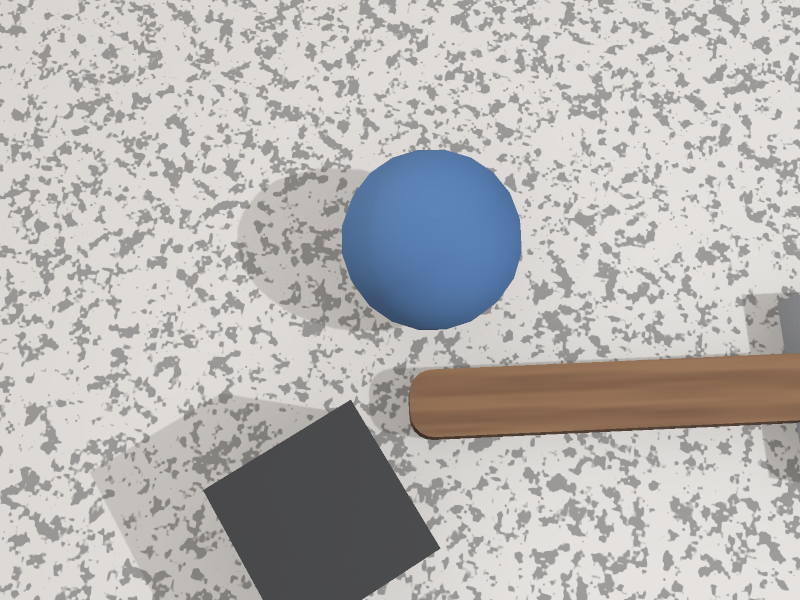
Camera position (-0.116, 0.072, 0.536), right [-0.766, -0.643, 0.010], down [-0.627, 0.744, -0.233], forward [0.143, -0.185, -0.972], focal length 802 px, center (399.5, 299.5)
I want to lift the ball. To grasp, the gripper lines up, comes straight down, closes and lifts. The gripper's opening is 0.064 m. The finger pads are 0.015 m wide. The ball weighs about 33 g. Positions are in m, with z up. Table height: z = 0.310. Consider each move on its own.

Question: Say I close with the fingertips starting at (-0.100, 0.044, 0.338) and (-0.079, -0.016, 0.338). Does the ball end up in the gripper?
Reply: Yes.

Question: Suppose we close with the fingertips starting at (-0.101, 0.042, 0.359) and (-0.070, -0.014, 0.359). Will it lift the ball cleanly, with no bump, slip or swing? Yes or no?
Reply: No

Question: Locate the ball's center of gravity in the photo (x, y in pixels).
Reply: (431, 240)
